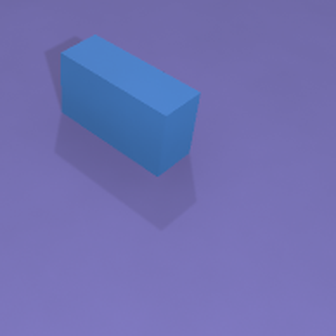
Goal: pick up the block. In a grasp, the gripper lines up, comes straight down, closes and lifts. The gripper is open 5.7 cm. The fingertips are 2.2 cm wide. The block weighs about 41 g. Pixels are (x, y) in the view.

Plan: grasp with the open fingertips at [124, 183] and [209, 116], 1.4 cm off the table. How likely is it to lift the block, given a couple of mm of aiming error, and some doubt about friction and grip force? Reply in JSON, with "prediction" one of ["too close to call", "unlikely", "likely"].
{"prediction": "likely"}
